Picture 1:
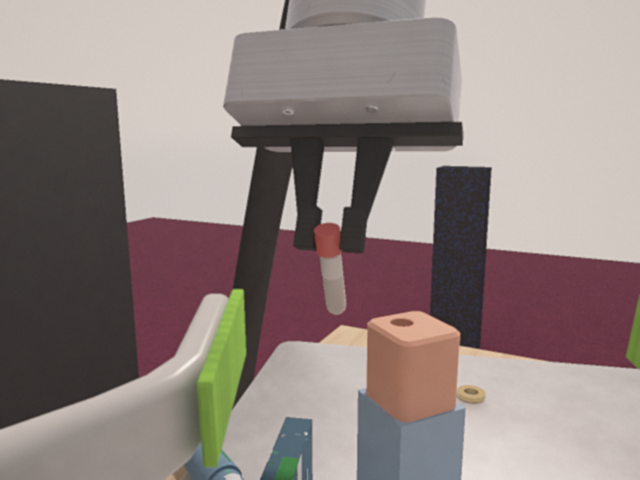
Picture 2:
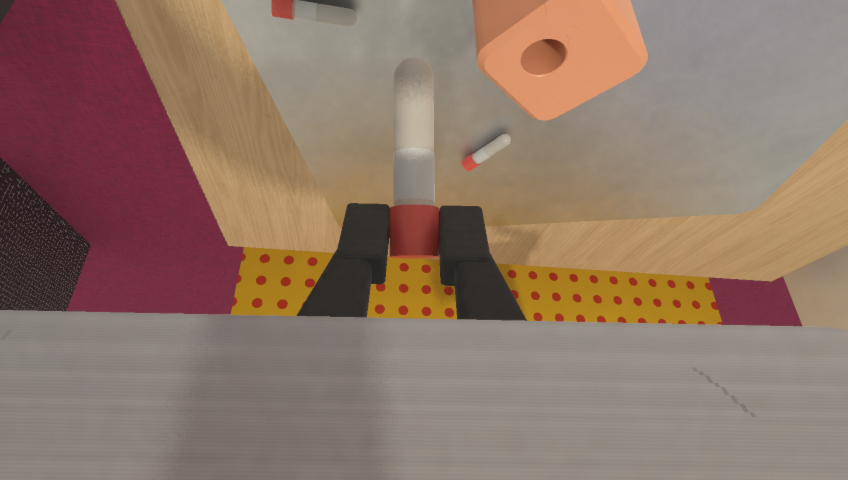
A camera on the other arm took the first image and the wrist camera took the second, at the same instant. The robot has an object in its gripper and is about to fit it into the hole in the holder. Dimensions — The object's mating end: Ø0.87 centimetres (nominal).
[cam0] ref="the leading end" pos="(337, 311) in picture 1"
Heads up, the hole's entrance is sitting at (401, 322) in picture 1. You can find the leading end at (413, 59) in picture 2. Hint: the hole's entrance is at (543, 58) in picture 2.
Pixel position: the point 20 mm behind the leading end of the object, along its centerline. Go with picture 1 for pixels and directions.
(332, 275)
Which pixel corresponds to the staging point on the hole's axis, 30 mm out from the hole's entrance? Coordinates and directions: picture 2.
(562, 169)
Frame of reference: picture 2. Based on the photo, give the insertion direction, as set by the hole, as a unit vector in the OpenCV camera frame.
[0.00, -0.88, 0.47]
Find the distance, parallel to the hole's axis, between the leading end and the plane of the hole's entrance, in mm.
1.3 mm
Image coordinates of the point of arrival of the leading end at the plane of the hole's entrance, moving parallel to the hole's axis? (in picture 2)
(413, 55)
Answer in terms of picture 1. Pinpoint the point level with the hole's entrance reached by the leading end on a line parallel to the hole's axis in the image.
(337, 314)
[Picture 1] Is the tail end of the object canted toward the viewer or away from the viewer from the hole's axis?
toward
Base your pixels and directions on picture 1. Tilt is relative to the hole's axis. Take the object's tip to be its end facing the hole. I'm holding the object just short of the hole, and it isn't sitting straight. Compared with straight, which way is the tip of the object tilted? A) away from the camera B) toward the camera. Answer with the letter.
A
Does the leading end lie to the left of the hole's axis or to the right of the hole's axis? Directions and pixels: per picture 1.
left
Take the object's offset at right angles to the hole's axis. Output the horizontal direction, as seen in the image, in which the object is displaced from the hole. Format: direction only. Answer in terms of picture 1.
left
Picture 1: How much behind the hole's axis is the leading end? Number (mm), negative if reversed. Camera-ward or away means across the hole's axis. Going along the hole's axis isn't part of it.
+6.9
